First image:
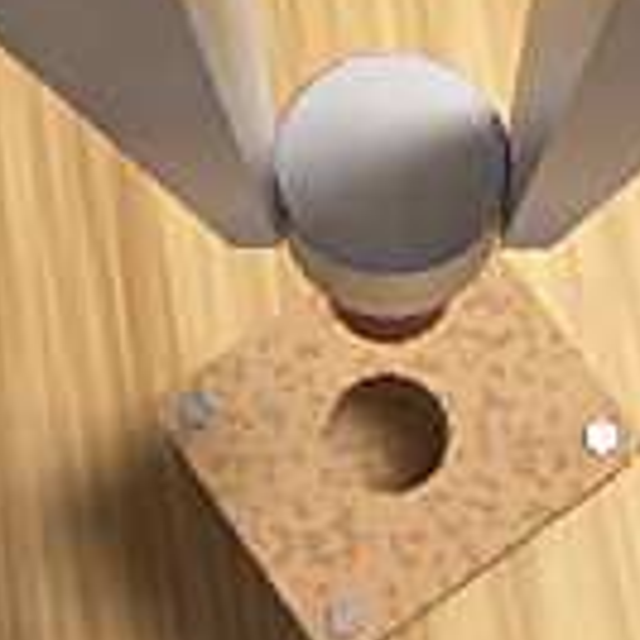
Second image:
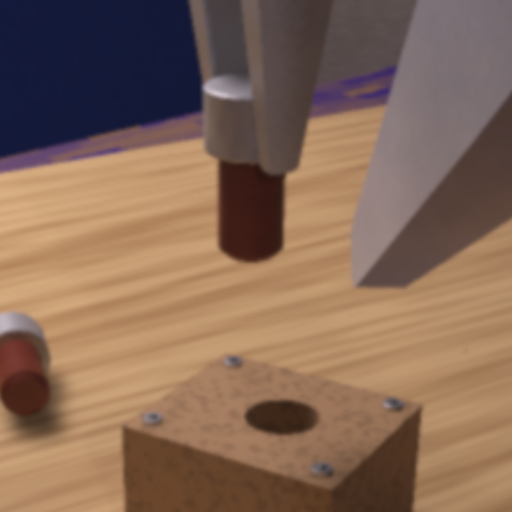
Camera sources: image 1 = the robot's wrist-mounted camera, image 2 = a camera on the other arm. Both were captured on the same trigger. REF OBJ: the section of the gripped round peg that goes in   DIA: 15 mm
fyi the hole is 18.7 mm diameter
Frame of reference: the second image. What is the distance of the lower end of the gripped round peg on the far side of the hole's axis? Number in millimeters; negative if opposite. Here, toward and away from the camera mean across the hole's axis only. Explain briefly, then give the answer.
Tip at [250, 254], hole at [282, 416]
Gap along the axis ≈ 44.0 mm
Pushed straight in, it lands at [248, 423]
Its miss has a component of 7.7 px toward the camera
Scale that way ≈ 1.91 px/mm
Offset = 7.7 / 1.91 = 4.0 mm
=> -4.0
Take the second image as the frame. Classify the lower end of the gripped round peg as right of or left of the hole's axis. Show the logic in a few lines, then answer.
Tip at [250, 254], hole at [282, 416]
Gap along the axis ≈ 44.0 mm
Pushed straight in, it lands at [248, 423]
Its miss has a component of 34.2 px left
Scale that way ≈ 4.07 px/mm
Offset = 34.2 / 4.07 = 8.4 mm
=> left
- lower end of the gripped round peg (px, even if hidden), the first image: [389, 287]
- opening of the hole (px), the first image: [387, 433]
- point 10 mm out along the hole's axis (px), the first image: [388, 420]
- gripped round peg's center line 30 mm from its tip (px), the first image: [390, 194]
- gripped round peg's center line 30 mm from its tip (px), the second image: [252, 123]
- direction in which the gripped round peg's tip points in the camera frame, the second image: [0.01, 0.87, 0.48]
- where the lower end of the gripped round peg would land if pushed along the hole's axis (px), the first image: [387, 373]
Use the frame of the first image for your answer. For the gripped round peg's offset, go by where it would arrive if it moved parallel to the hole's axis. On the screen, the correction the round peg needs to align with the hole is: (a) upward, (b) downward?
(b) downward
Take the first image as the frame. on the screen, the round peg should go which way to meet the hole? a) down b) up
a
